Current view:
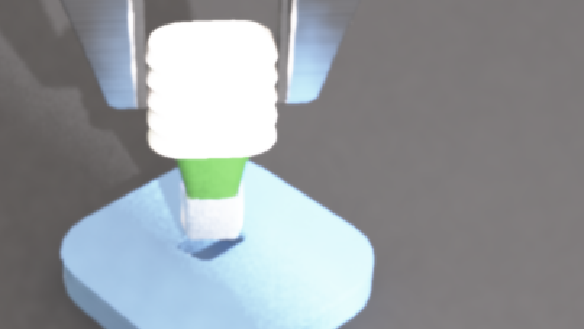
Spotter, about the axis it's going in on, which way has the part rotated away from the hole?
Clockwise
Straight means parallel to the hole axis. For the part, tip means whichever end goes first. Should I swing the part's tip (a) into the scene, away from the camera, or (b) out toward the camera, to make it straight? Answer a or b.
a
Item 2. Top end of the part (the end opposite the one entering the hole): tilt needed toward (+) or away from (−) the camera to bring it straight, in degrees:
8°
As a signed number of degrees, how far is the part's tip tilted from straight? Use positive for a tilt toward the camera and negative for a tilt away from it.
+8°
